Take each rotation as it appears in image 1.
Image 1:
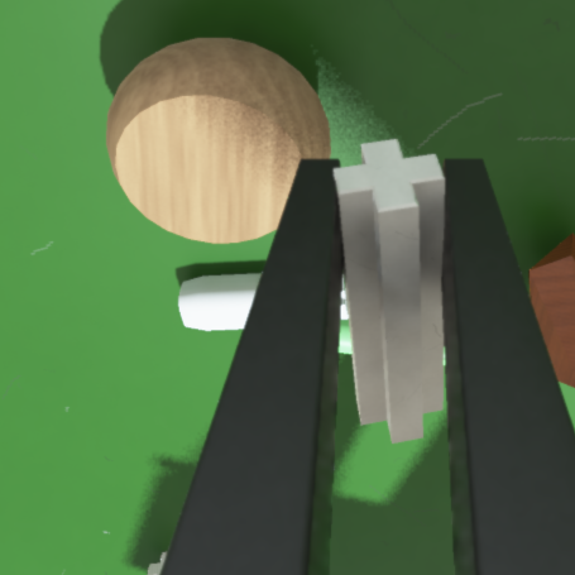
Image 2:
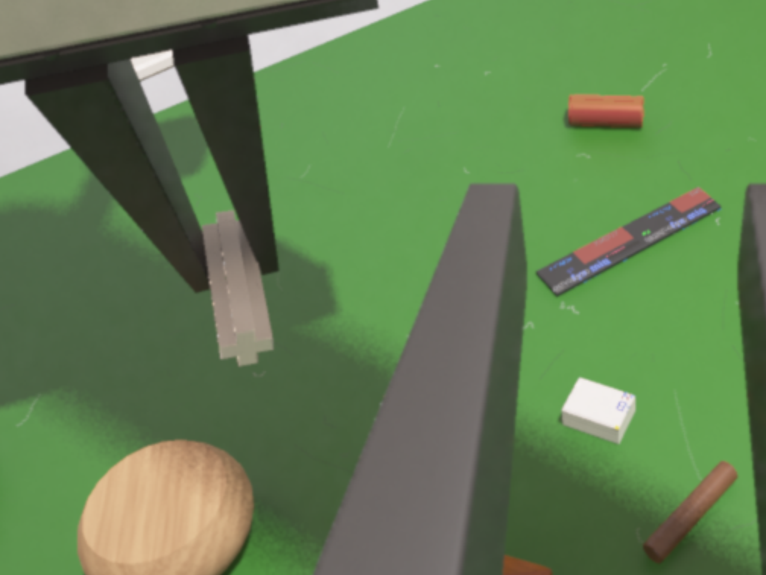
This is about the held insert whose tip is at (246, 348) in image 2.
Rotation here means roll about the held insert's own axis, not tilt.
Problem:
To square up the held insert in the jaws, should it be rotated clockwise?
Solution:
Yes
